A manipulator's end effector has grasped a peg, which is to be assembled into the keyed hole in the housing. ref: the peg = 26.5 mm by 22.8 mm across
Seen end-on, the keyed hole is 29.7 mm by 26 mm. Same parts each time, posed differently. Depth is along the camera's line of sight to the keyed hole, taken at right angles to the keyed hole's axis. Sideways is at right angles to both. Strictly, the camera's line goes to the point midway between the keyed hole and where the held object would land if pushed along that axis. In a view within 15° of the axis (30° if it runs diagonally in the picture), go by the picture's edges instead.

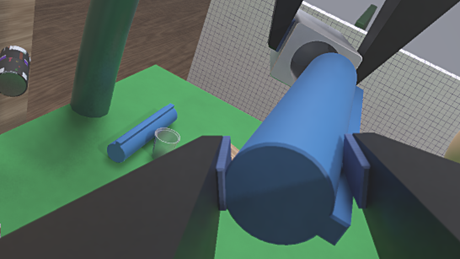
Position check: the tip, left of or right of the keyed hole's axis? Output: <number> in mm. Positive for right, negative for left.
4.3
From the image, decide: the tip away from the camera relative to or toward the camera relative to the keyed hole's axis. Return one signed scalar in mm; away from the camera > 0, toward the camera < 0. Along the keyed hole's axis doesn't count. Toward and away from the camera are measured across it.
-0.3
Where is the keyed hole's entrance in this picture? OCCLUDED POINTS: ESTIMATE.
(315, 66)

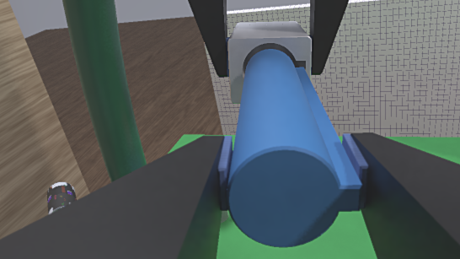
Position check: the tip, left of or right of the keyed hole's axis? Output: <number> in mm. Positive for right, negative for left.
0.0
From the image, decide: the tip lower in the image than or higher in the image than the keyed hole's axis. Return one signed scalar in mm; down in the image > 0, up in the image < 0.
0.0
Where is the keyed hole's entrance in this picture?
(269, 71)

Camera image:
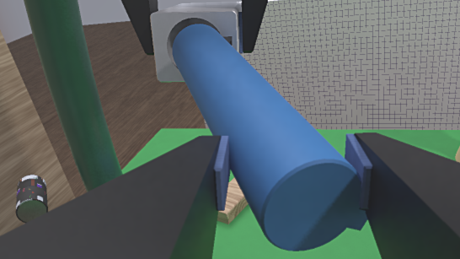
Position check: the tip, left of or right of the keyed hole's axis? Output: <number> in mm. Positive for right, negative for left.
2.5
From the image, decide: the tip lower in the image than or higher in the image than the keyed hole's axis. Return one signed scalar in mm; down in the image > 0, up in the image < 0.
-0.2
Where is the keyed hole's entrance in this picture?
(195, 47)

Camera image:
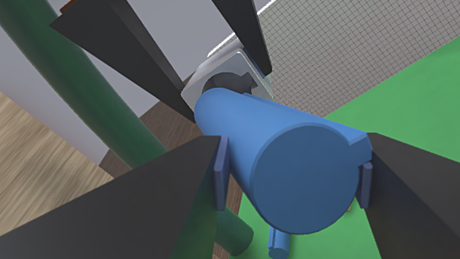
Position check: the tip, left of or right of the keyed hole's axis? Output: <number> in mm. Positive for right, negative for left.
-1.7
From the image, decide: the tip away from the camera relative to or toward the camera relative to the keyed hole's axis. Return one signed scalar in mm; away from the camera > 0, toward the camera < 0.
1.2
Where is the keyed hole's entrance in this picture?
(226, 97)

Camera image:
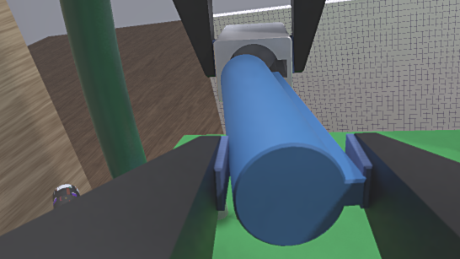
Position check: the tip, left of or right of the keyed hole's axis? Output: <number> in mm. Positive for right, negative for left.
-3.5
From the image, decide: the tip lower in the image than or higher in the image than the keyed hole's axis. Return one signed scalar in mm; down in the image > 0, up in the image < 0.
0.0
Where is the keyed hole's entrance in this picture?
(253, 70)

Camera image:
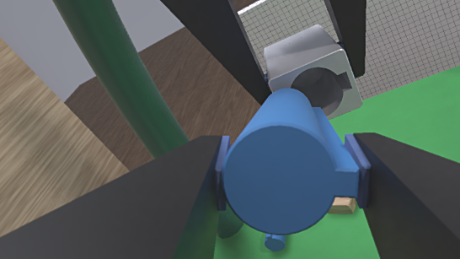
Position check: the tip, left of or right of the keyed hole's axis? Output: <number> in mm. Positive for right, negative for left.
-15.8
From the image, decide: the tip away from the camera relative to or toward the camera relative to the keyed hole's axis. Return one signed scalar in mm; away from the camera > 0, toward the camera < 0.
0.1
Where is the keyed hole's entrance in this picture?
(316, 93)

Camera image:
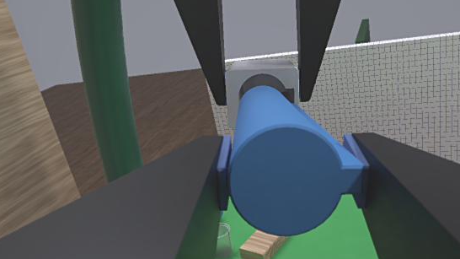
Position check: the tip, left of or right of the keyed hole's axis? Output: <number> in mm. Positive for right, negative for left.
-0.1
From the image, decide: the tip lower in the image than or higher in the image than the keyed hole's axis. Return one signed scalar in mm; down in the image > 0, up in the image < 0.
1.3
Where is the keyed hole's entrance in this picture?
(262, 98)

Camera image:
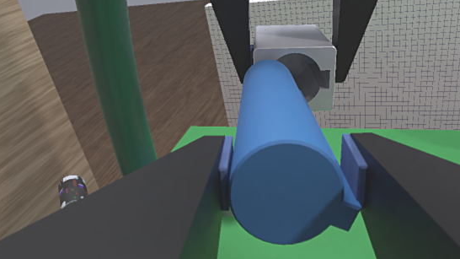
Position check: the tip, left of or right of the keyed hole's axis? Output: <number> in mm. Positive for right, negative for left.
-12.4
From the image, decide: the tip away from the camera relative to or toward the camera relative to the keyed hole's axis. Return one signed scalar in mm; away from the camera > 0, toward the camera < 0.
-2.7
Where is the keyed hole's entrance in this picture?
(294, 80)
